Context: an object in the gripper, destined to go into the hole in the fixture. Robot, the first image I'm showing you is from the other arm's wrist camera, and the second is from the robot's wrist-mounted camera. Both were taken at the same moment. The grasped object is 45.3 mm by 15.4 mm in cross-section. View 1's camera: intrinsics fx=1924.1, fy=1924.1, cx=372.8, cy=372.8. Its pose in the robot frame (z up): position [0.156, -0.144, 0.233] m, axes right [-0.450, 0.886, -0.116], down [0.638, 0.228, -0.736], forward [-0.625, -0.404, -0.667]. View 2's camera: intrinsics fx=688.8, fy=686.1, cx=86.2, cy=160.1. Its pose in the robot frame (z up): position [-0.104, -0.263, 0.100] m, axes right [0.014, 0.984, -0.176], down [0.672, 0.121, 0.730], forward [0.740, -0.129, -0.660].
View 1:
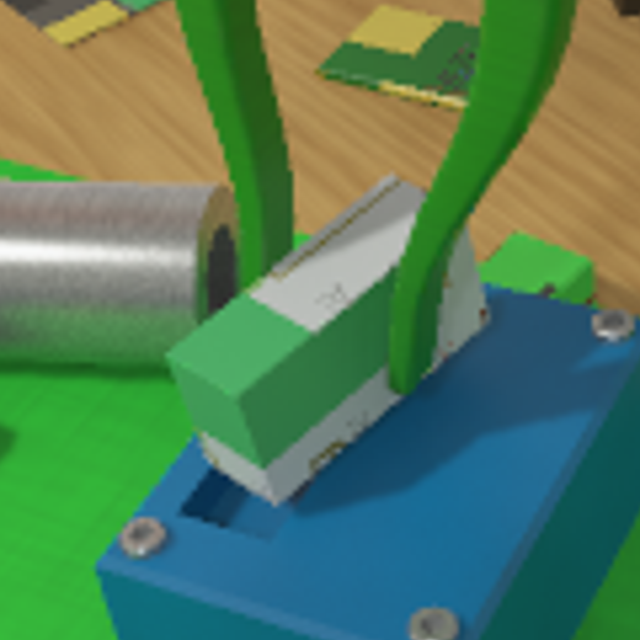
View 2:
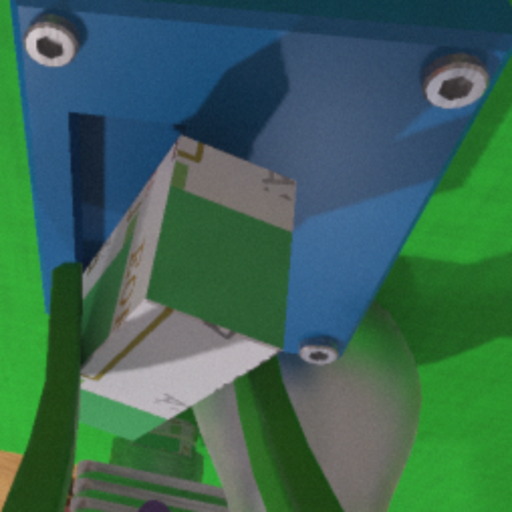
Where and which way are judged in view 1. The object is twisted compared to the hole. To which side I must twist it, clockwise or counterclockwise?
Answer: Counterclockwise
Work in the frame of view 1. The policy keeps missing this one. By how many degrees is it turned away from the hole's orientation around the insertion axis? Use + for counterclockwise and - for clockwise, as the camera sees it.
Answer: -19°
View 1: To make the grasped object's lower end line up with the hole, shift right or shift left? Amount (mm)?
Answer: left, 9 mm
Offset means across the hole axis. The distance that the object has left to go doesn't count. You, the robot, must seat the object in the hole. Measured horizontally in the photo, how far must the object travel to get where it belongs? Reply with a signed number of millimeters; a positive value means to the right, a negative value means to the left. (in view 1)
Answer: -9 mm
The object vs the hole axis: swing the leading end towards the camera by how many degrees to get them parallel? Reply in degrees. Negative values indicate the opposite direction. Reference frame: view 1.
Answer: 1
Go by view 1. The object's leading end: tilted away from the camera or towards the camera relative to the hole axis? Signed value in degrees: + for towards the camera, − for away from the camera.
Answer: -1
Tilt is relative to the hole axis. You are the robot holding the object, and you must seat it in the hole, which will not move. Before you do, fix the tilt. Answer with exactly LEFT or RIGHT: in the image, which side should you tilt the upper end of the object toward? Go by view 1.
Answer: RIGHT
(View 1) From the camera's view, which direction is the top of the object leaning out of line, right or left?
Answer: Left
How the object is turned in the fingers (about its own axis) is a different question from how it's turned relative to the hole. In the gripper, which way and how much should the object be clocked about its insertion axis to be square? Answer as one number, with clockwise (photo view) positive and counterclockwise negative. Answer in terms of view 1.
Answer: -17°
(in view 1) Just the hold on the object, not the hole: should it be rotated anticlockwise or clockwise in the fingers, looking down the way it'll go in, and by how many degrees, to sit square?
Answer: Anticlockwise, 17°
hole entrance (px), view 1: [298, 423]
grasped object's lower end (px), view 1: [351, 390]
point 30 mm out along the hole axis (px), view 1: [268, 270]
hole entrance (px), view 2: [122, 221]
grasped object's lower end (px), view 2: [168, 238]
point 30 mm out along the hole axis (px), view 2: [89, 403]
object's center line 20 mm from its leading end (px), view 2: [142, 366]
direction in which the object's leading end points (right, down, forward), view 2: [0.24, -0.77, 0.59]
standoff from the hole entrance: 5 mm
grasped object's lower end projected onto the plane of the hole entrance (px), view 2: [172, 210]
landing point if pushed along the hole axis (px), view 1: [355, 416]
